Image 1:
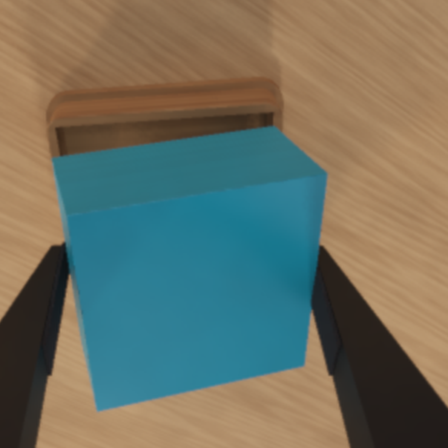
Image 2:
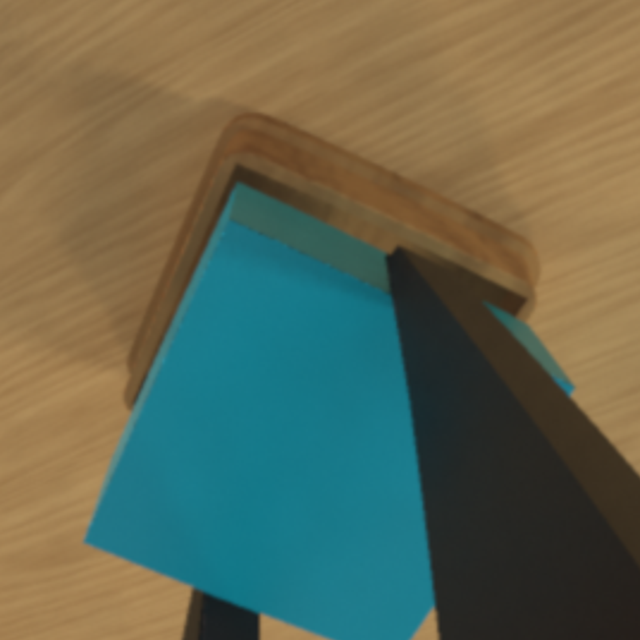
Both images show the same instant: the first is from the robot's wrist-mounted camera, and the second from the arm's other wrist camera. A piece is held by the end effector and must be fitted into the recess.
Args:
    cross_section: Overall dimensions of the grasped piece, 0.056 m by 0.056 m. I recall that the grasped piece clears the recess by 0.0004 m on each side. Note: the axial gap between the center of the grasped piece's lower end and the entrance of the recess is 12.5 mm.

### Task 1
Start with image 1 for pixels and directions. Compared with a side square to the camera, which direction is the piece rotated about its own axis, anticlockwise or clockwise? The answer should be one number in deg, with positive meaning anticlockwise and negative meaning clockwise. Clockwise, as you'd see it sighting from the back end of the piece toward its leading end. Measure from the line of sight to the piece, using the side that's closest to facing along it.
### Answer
-21
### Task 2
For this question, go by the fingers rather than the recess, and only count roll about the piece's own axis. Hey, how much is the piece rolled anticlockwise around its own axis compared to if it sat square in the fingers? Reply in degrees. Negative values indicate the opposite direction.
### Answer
3
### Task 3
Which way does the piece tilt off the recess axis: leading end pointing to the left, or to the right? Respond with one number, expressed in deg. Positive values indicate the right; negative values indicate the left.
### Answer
-14
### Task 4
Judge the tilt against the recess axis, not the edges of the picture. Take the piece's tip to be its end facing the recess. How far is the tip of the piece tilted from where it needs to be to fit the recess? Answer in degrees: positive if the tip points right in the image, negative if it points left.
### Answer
-14°
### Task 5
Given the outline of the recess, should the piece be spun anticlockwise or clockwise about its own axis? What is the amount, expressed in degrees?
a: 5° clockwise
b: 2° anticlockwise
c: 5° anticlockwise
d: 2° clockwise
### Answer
b
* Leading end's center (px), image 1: (170, 239)
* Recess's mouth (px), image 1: (170, 216)
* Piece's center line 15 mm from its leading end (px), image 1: (186, 269)
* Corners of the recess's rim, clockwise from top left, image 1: (54, 127), (273, 112), (267, 290), (86, 301)
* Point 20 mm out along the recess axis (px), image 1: (171, 253)
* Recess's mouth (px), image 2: (318, 353)
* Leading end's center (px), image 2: (315, 392)
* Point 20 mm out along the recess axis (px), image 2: (309, 417)
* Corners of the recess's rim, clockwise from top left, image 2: (236, 162), (528, 298), (384, 507), (132, 404)
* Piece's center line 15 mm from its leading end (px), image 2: (318, 428)
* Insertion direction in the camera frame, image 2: [0.11, -0.62, 0.78]
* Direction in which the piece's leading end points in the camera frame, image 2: [-0.01, -0.44, 0.90]
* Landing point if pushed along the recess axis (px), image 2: (320, 354)
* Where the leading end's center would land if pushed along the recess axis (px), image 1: (170, 217)
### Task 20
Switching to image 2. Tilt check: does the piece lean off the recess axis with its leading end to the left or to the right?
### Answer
Left
